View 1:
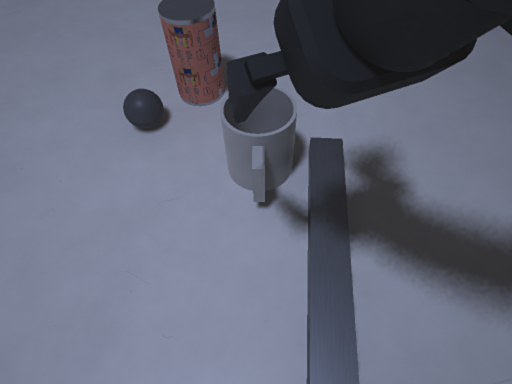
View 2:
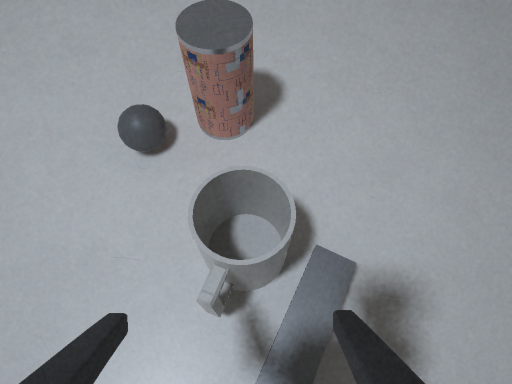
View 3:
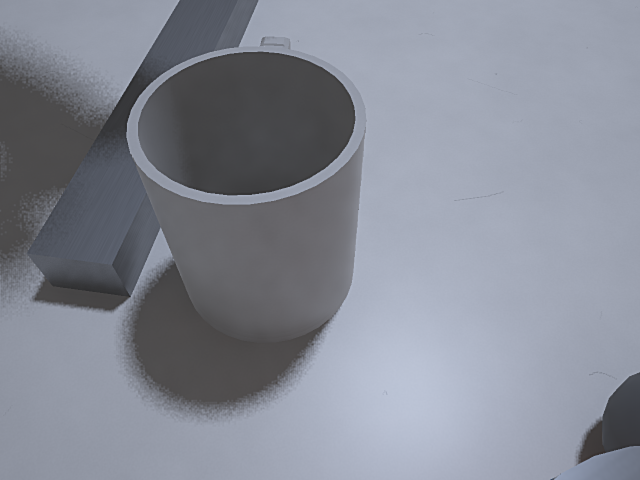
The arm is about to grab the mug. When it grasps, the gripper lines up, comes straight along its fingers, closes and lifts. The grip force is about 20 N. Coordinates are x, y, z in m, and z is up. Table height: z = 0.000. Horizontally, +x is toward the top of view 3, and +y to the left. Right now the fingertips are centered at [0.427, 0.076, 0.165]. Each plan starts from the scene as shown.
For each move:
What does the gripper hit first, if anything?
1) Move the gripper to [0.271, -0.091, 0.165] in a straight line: Nothing
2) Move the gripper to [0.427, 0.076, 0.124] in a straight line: Nothing
